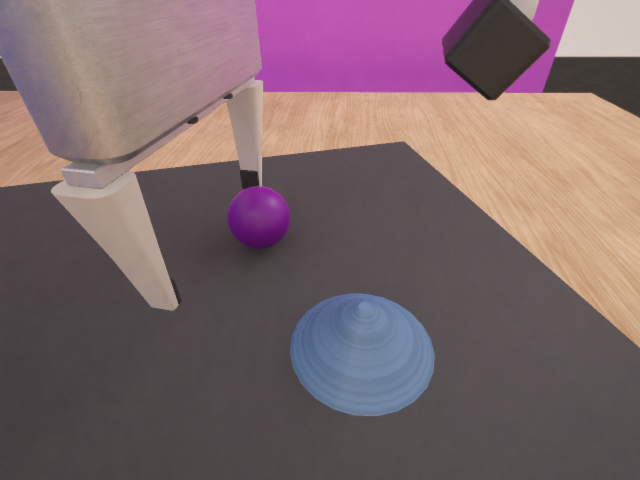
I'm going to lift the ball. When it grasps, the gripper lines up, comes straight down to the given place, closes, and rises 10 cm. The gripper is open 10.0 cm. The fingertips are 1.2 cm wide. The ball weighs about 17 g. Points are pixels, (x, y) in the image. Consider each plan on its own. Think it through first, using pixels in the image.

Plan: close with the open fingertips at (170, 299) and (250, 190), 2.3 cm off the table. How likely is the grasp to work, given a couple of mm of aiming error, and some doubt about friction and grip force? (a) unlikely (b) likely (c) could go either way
Way in: clear.
The fingers overlap it by 1.3 cm from their tips.
They only catch its edge, so the first finger pushes it aside.
Answer: a

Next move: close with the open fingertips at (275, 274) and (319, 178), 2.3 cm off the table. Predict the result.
Way in: clear.
Between the pads: nothing. They close 0.3 cm to the side of it.
Answer: The fingers miss it, and close on air.

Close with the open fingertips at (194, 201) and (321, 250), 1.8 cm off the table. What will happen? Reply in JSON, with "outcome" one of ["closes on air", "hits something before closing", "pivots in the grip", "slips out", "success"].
Way in: clear.
The fingers overlap it by 2.0 cm from their tips.
Width at the pads: 3.7 cm
Once gripped, the pads press on it head-on.
Weight: about 17 g
Center of mass: (259, 217), 0.6 cm horizontally from the middle of where it's gripped
The pads can hold that.
Answer: {"outcome": "success"}
